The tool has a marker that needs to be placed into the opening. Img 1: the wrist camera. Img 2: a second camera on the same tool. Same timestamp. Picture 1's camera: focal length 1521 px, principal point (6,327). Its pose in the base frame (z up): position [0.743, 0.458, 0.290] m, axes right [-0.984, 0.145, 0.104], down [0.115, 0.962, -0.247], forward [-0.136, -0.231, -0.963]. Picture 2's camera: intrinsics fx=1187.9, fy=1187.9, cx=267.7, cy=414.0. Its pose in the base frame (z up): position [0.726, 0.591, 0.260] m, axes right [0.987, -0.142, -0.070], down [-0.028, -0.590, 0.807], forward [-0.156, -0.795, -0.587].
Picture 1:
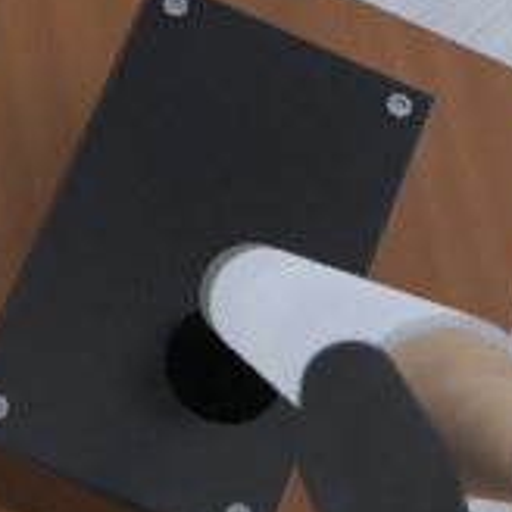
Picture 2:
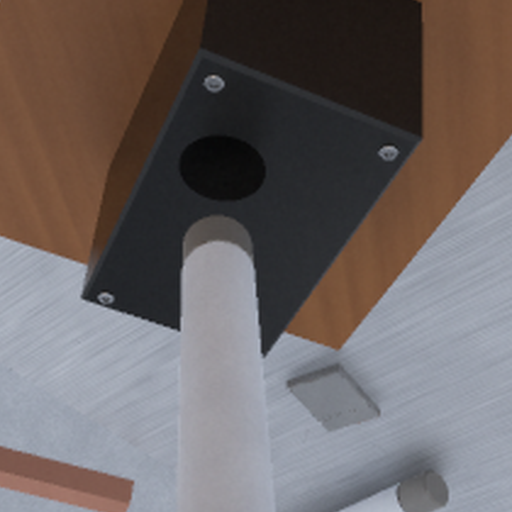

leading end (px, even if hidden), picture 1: (250,294)
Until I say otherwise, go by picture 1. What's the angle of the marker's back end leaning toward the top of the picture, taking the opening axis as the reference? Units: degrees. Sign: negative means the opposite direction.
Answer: -21
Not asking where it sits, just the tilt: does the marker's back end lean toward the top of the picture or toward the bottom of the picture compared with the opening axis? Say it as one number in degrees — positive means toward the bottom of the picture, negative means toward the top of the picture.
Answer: 21
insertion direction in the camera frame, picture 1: [-0.10, 0.25, 0.96]
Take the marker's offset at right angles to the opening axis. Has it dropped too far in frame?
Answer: No
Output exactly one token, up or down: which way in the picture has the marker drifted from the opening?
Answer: up
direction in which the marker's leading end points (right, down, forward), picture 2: [-0.05, -0.55, 0.83]
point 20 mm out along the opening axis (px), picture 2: (213,233)
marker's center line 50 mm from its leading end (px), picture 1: (312,331)
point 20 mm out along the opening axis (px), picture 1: (259,332)
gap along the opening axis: 17.3 mm
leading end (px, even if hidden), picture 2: (217,245)
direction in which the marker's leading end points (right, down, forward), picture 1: [0.02, -0.11, 0.99]
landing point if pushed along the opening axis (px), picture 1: (222,323)
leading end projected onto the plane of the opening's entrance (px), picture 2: (224,190)
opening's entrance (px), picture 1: (225,363)
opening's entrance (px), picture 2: (222,169)
